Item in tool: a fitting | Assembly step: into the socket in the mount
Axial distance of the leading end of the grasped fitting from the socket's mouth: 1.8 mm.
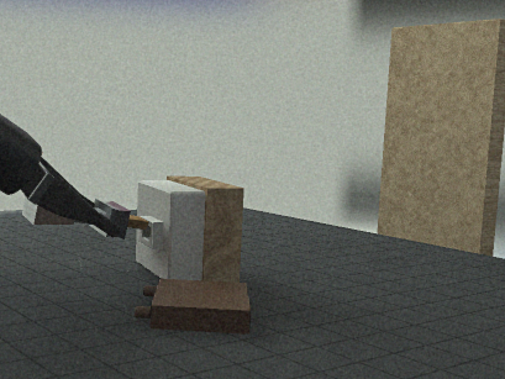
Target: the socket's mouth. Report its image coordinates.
[145, 232]
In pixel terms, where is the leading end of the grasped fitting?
[143, 223]
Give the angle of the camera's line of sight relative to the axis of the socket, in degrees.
72°
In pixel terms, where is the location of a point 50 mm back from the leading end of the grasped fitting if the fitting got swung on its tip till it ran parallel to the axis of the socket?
[69, 224]
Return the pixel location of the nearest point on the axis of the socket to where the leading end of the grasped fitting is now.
[143, 232]
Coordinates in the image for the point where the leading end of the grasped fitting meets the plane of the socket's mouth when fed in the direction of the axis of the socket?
[146, 223]
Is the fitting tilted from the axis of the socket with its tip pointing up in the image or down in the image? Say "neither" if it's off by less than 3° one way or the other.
down
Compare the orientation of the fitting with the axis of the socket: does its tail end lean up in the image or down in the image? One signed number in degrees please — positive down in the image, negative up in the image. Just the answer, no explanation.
-9
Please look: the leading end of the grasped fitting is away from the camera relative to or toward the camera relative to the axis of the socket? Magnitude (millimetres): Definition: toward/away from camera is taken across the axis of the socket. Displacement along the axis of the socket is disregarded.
Can't tell exactly from this view: probably between 6 mm toward and 5 mm away. A closer look or another angle would help.
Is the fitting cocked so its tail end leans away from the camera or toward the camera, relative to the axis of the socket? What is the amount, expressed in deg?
toward, 6°
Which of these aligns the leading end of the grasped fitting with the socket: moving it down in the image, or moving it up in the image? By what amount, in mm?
down, 6 mm
